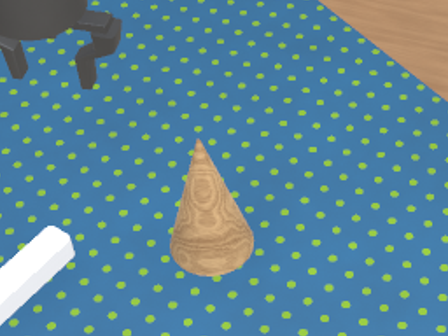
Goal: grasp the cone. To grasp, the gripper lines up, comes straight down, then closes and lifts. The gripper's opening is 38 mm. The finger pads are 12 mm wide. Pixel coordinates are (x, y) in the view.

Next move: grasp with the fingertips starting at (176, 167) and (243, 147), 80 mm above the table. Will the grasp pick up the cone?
No
